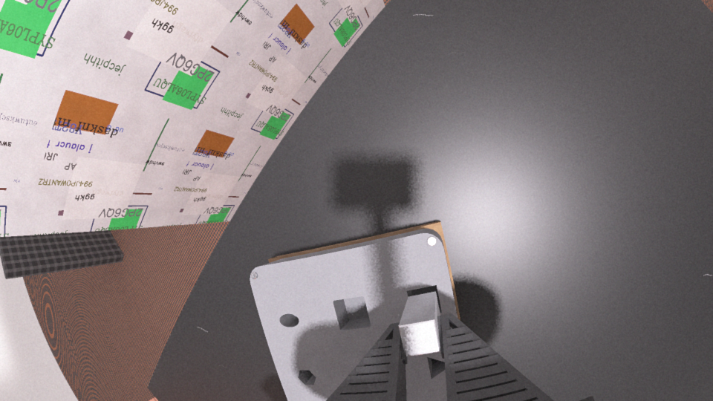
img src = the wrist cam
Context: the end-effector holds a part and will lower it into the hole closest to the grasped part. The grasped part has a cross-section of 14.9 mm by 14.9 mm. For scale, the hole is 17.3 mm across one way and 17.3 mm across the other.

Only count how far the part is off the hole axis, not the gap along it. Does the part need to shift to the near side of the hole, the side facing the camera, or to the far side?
far

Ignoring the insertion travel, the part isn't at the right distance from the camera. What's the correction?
Move it farther from the camera.
